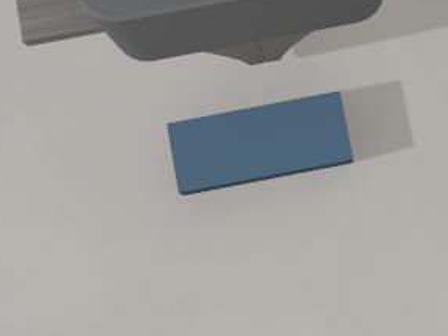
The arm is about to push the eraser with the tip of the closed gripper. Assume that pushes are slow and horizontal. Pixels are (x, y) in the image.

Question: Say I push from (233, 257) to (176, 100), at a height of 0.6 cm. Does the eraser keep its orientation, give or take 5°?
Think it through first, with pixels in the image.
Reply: In the image, it goes mostly up.
The center of mass is at (260, 143).
The push's line passes left of the center of mass.
Pushing up, left of the center of mass, turns it clockwise.
Answer: No
